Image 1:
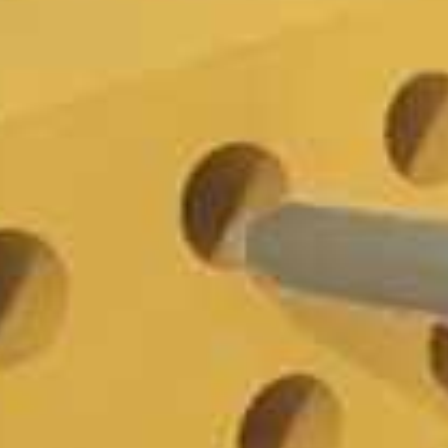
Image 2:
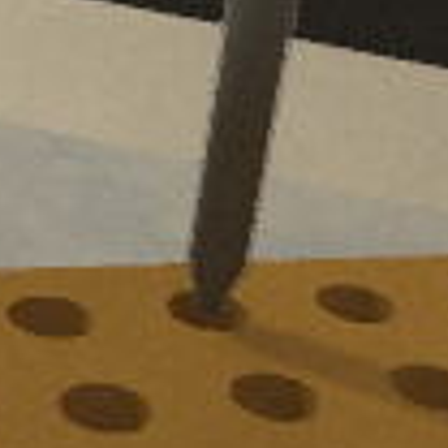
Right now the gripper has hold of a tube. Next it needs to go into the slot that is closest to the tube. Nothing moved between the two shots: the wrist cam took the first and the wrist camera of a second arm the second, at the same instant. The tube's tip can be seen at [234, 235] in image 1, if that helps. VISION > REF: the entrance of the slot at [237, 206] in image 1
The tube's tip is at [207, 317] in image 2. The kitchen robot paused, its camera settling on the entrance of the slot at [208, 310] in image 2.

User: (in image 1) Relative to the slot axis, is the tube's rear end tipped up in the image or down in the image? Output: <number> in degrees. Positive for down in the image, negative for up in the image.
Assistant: -1
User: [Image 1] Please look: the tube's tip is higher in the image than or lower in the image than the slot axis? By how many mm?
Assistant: Lower, 3 mm
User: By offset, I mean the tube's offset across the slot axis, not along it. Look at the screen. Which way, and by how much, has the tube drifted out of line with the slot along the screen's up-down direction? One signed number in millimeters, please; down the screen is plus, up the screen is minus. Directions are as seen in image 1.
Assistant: +3 mm
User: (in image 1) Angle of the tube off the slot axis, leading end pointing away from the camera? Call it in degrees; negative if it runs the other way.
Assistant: +1
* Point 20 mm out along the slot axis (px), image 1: [379, 229]
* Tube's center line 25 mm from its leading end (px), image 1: [410, 263]
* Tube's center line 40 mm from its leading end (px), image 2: [255, 37]
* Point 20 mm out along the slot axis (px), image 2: [233, 179]
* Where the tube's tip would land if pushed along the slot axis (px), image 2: [207, 319]
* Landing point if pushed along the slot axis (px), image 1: [232, 235]
